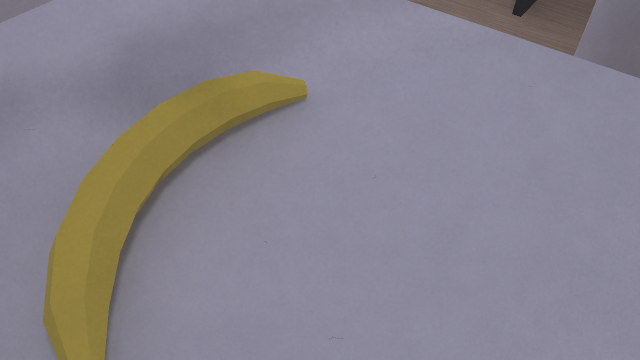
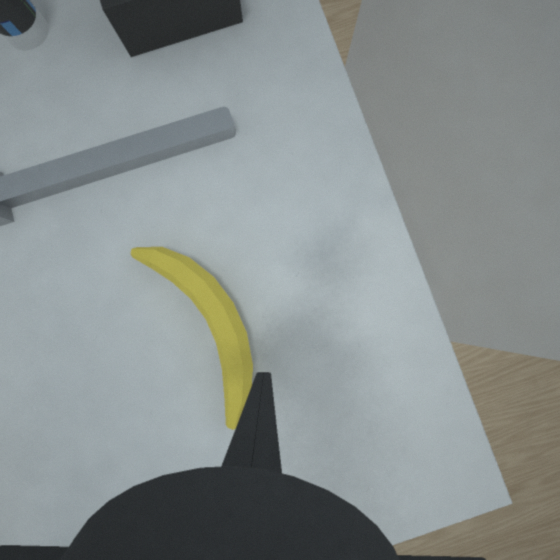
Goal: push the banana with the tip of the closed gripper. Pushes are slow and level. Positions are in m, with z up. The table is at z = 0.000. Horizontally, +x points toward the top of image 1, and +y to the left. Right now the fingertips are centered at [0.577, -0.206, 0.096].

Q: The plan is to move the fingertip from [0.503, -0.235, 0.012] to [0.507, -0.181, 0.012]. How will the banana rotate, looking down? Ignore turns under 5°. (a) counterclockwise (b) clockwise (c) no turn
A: b
